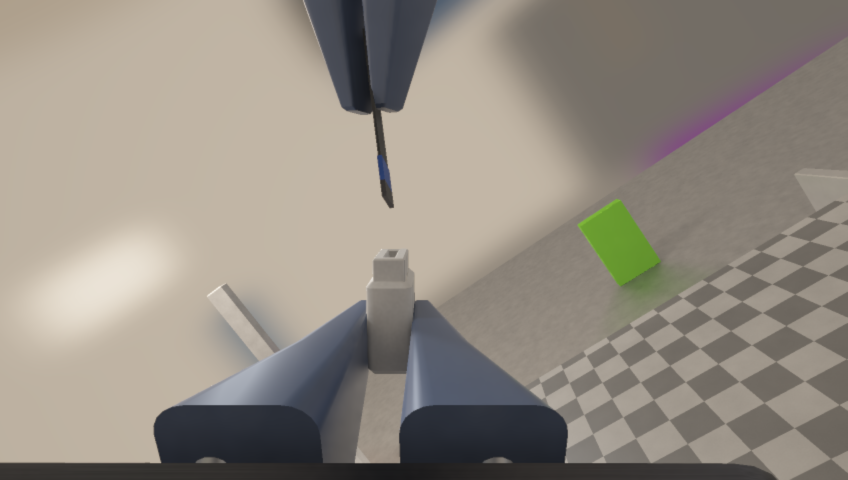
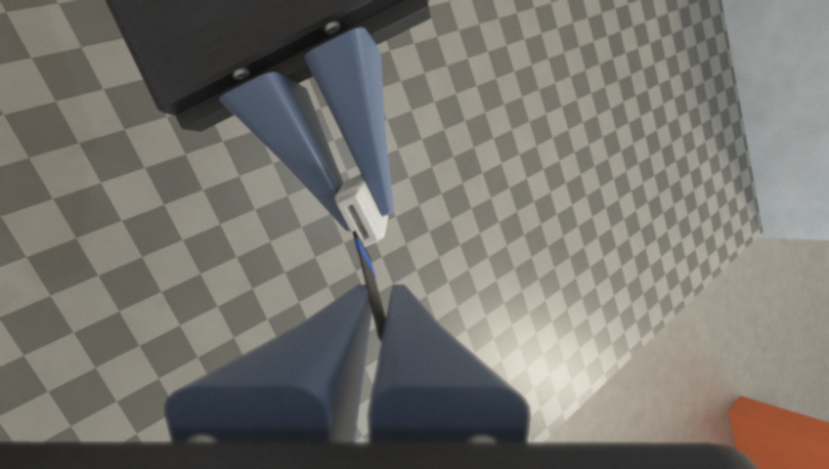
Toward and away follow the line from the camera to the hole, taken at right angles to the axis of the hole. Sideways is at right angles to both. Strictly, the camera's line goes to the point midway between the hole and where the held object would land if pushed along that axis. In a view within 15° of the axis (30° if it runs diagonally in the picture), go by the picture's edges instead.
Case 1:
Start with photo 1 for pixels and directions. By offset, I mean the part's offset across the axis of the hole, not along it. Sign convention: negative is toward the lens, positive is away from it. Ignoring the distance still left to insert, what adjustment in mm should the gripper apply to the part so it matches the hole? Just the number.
-3.8
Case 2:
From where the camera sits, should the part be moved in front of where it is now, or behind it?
in front
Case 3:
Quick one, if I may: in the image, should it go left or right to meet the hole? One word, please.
right
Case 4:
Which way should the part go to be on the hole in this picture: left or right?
right
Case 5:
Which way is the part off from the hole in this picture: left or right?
left
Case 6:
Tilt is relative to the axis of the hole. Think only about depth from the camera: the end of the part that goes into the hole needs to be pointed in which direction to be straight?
Away from the camera
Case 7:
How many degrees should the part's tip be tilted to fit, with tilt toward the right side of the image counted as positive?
-6°
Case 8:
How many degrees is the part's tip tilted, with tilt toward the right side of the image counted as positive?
6°
